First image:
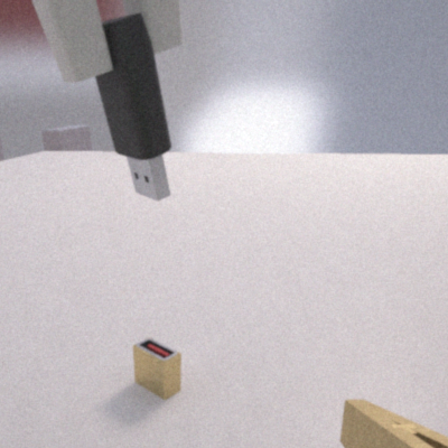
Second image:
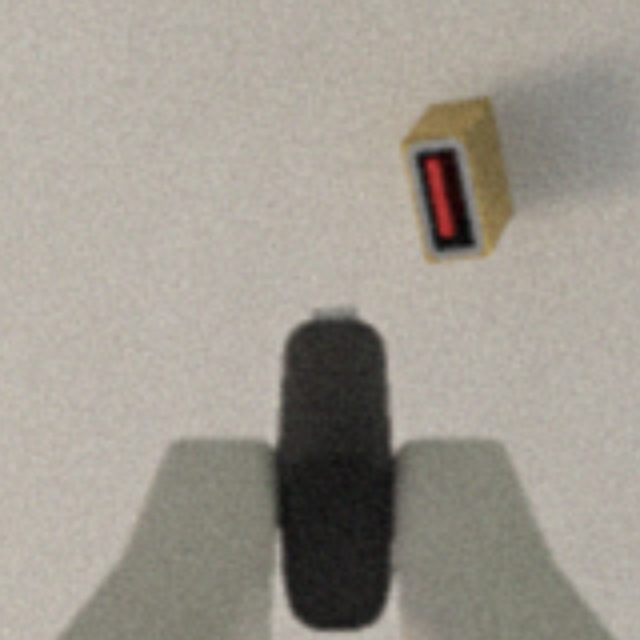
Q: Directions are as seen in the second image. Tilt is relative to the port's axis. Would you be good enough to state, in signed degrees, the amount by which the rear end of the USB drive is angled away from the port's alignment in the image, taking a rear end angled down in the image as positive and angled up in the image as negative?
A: -3°
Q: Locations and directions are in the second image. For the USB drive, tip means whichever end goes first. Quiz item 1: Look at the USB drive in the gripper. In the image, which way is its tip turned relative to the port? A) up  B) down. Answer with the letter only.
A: B
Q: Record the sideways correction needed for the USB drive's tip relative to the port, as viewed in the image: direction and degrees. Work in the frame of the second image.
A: Right, 15°
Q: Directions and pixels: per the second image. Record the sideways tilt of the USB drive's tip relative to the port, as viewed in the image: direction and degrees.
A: Left, 15°
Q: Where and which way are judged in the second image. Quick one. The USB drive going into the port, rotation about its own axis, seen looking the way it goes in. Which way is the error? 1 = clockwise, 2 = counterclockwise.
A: 1
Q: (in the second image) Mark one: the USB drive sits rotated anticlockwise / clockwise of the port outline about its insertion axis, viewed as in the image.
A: clockwise
